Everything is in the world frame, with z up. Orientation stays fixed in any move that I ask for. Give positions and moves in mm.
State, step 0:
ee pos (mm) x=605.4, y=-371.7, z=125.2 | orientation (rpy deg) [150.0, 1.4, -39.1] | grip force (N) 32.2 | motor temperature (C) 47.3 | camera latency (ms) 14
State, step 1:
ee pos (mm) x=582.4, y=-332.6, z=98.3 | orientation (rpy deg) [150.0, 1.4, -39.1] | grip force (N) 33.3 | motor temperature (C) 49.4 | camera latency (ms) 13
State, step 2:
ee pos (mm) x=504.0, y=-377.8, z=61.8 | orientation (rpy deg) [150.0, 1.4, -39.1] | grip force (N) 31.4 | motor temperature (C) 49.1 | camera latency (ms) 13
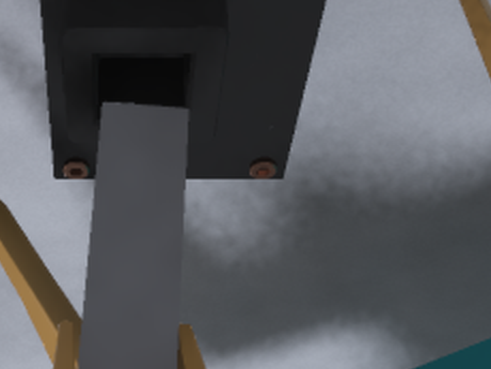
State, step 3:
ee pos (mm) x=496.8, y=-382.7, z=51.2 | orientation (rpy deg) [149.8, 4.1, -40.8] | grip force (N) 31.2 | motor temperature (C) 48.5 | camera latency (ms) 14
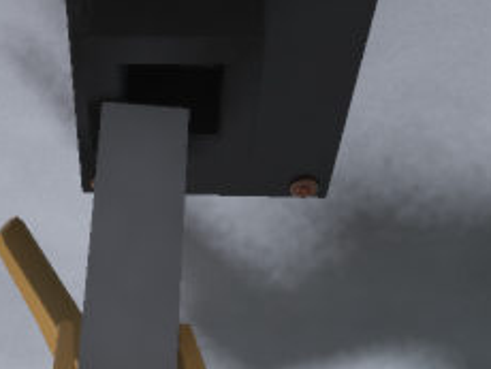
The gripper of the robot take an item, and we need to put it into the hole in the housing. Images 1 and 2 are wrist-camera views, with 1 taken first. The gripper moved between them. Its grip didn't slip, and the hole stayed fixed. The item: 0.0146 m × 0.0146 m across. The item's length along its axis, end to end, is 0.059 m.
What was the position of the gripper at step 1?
x=582.4, y=-332.6, z=98.3
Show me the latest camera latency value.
14 ms
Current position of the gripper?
x=496.8, y=-382.7, z=51.2
